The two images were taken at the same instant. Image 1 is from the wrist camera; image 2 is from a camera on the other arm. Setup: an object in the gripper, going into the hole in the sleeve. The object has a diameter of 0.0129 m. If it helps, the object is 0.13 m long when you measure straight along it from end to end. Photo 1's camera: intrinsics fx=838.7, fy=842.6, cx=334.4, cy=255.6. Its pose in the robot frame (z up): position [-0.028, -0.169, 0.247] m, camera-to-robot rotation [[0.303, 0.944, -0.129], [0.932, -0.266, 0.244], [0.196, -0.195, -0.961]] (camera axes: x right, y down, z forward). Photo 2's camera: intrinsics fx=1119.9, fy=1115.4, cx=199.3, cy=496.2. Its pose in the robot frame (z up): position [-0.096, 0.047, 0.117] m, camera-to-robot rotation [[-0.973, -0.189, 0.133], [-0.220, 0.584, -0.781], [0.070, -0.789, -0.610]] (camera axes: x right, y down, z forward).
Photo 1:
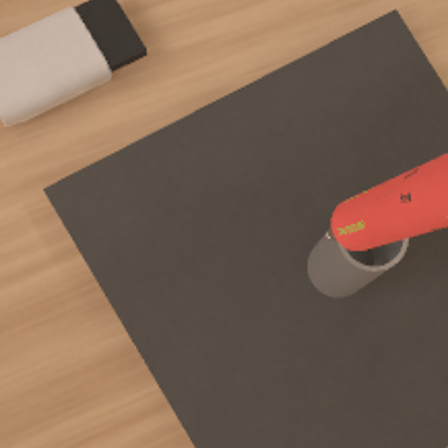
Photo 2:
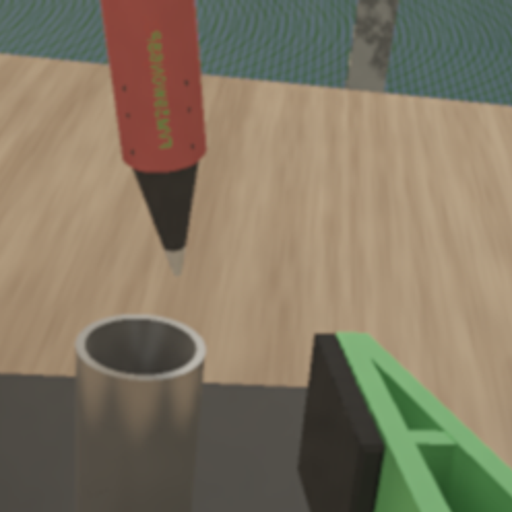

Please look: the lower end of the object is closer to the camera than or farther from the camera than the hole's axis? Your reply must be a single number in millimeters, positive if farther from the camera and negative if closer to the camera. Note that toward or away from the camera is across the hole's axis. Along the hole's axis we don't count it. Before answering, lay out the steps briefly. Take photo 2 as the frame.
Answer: Photo 2: leading end at (177, 274), hole at (140, 345)
Photo 1: leading end at (328, 235), hole at (372, 234)
Let g be the gap along the axis, d the offset away from photo 2's camera, and s the offset to the right in photo 2
s ≈ 5.2 mm
In photo 2 it looks 11.9 mm out along the axis: 0.87 g + 0.5 d - 0.01 s = 11.9
In photo 1 it looks -8.7 mm out along the axis: 0.32 g - 0.92 d + 0.21 s = -8.7
Solving: g = 6.4 mm, d = 12.9 mm
Answer: 12.9
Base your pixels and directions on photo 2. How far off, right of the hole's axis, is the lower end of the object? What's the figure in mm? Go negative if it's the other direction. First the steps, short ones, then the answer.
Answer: Leading end at (177, 274), hole at (140, 345)
Gap along the axis ≈ 6.3 mm
Pushed straight in, it lands at (175, 308)
Its miss has a component of 32.4 px right
Scale that way ≈ 6.21 px/mm
Offset = 32.4 / 6.21 = 5.2 mm
Answer: 5.2
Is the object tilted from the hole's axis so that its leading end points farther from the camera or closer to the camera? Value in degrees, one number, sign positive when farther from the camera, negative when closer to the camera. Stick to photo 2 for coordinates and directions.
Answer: 4
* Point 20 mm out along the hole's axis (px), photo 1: (391, 217)
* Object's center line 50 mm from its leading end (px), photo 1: (406, 206)
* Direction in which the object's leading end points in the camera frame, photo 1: [-0.33, 0.10, 0.94]
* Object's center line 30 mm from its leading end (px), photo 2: (157, 93)
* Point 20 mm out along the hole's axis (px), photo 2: (146, 226)
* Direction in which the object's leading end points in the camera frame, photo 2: [0.08, 0.74, 0.67]
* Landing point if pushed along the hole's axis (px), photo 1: (323, 240)
